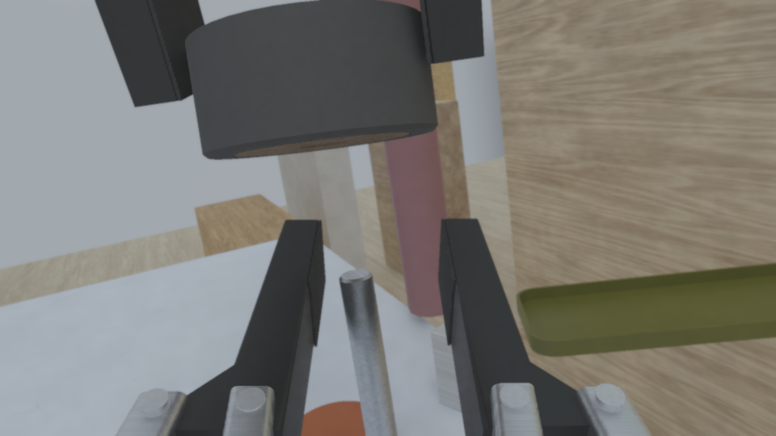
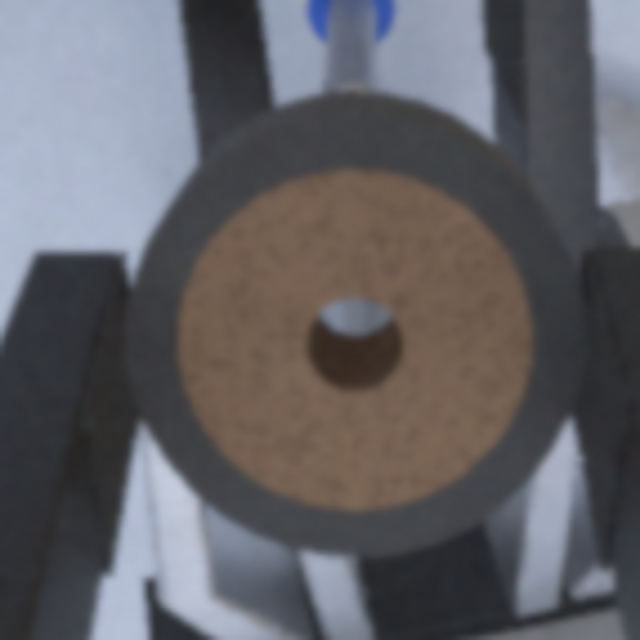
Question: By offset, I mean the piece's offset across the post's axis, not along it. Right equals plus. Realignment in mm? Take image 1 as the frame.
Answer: 2.1 mm
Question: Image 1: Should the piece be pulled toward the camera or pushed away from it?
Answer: pushed
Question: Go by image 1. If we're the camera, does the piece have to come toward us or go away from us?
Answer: away from us
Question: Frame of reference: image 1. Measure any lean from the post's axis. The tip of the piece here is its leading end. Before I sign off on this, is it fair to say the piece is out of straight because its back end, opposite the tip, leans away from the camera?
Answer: Yes
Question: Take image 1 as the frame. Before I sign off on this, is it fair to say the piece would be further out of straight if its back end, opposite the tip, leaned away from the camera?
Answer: Yes
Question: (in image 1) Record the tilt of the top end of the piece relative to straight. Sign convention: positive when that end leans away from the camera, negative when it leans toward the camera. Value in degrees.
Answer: 9°
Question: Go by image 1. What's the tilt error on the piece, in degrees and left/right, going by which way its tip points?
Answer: 2° left
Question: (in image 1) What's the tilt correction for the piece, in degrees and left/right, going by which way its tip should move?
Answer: 2° right
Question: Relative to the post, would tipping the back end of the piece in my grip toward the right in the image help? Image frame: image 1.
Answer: No
